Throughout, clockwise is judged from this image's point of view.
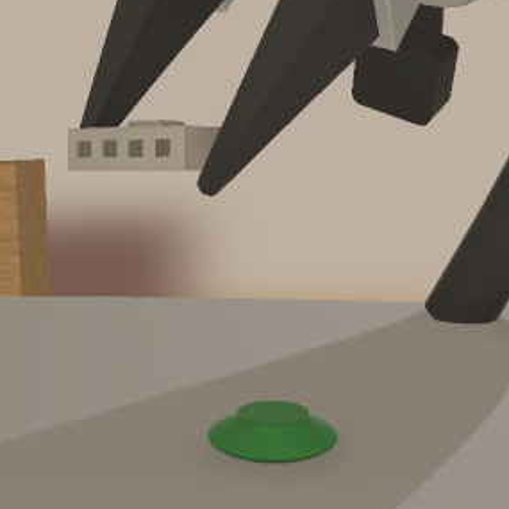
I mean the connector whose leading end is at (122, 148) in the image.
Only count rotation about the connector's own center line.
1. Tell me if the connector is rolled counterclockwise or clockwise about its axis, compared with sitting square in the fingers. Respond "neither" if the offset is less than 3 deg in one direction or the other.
counterclockwise

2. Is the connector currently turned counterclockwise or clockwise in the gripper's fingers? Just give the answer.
counterclockwise
